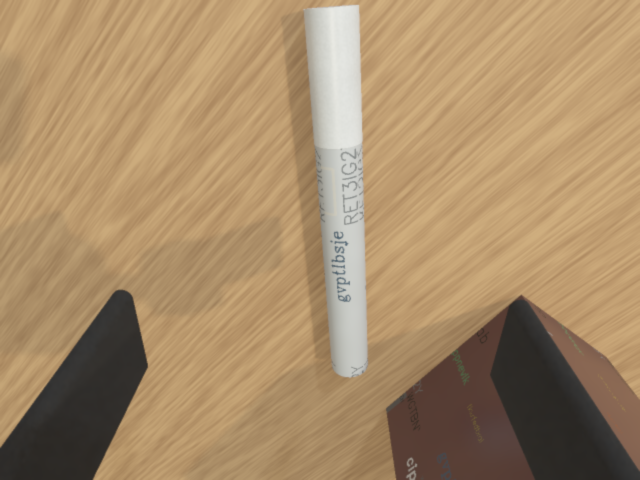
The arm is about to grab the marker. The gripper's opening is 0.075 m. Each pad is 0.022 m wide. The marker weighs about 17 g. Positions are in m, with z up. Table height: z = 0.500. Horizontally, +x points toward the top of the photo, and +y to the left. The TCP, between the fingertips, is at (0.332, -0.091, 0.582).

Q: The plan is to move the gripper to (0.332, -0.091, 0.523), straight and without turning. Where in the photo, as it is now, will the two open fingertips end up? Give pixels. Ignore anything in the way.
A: (208, 212) and (437, 218)

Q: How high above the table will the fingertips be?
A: 0.023 m

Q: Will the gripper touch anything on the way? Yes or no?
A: No
